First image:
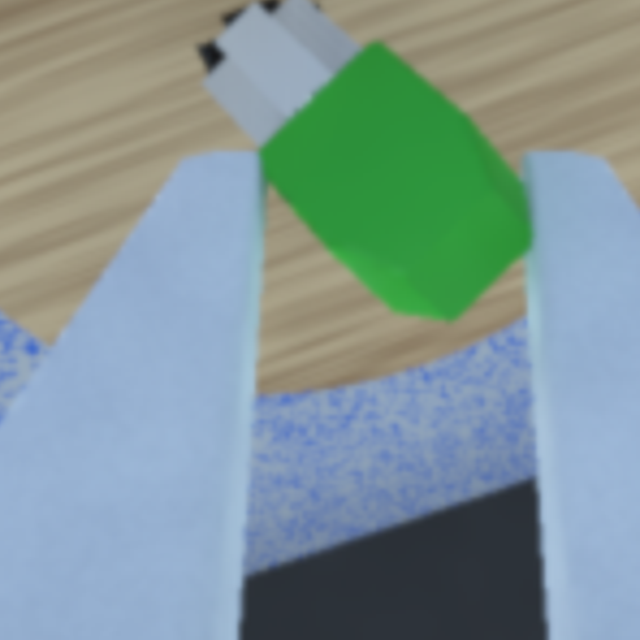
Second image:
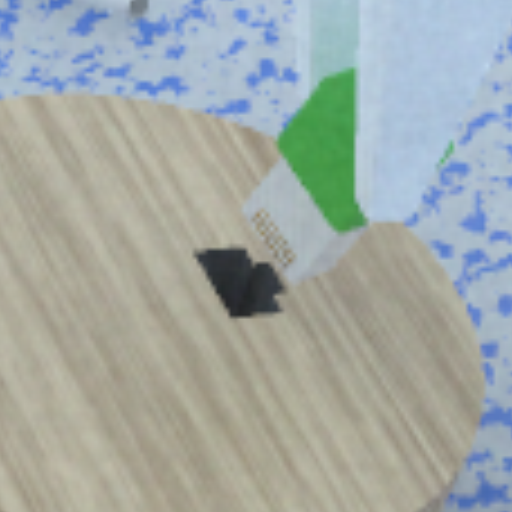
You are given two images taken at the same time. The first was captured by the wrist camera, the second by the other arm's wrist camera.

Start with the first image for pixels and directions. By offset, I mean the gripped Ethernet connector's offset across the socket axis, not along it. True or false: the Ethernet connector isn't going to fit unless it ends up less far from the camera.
False

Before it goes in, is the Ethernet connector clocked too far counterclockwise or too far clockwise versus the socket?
counterclockwise

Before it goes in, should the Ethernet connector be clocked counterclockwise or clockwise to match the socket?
clockwise

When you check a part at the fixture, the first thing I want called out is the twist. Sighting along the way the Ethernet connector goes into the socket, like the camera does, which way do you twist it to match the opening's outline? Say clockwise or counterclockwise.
clockwise

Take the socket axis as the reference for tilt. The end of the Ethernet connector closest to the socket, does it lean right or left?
It leans left.

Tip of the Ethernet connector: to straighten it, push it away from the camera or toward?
Toward

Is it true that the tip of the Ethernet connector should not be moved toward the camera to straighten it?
No
